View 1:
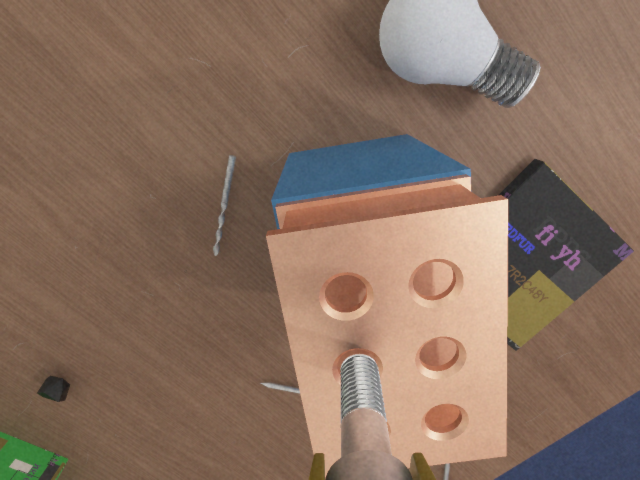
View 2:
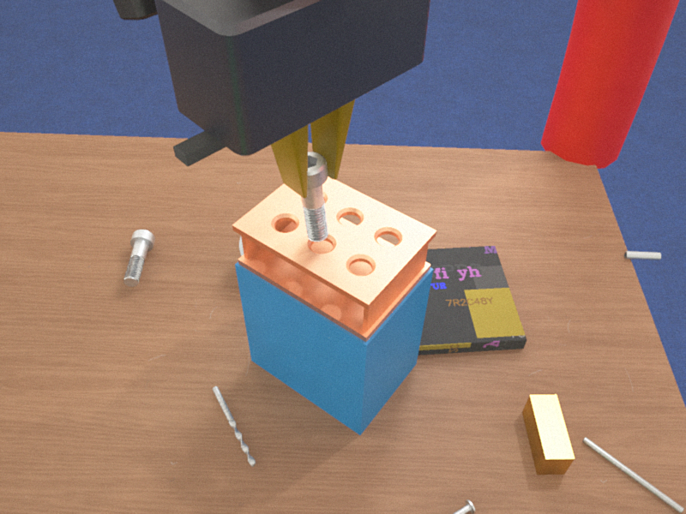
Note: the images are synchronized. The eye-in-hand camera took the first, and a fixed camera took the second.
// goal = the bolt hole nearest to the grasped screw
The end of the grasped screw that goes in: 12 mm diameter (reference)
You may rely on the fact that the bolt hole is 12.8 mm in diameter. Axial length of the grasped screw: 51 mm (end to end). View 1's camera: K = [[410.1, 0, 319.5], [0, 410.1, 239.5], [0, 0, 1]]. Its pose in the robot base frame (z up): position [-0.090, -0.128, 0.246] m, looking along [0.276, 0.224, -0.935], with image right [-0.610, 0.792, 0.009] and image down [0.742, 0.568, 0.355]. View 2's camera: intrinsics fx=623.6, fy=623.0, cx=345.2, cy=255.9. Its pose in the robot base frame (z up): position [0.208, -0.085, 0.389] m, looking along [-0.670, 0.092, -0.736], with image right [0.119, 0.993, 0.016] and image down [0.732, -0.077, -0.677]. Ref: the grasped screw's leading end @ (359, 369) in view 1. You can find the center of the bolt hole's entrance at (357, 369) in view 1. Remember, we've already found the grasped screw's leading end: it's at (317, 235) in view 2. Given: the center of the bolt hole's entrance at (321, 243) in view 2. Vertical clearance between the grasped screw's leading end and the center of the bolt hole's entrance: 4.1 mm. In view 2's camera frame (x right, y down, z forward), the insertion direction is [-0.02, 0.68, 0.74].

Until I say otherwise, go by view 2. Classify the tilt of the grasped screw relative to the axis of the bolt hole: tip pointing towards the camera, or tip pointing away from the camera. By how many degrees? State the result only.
Towards, 1°
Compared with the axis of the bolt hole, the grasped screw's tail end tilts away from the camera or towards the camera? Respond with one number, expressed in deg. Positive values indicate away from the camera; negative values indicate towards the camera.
1
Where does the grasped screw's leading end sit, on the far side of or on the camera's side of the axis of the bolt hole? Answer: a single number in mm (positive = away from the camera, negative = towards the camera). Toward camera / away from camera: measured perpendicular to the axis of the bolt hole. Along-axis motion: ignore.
2.4
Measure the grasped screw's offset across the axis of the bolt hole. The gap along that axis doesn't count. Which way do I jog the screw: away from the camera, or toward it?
toward
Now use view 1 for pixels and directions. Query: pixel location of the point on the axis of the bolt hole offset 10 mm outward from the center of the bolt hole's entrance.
(360, 391)
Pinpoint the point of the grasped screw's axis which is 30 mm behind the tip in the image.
(365, 444)
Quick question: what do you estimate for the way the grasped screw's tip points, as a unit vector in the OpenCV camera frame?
[0.04, -0.29, 0.96]
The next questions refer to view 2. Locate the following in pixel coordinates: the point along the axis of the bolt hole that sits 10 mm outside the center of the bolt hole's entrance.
(321, 230)
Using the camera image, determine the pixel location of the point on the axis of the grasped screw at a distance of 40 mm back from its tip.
(309, 179)
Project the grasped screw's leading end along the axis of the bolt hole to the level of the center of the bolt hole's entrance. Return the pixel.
(317, 240)
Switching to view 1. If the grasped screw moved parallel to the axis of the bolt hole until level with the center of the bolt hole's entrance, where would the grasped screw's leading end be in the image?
(357, 361)
